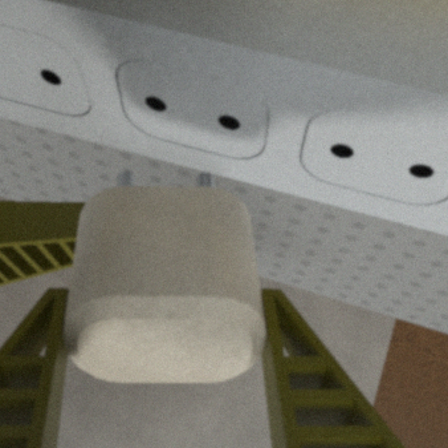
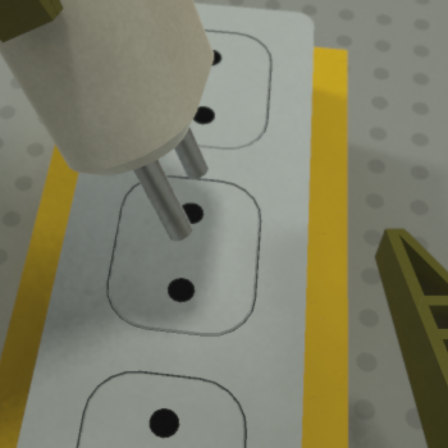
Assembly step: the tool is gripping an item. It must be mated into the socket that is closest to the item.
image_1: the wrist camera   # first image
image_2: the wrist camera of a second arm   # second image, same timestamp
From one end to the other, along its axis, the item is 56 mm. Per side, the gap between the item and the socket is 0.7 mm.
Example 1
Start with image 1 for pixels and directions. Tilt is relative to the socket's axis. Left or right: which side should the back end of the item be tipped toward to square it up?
Left

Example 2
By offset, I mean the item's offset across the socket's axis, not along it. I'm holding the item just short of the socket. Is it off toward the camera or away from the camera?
It's off away from the camera.

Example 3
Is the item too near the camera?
No

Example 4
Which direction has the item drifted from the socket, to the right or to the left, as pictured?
It has drifted to the left.

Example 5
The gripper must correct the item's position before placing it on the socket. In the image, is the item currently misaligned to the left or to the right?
To the left

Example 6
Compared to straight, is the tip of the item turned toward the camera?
No
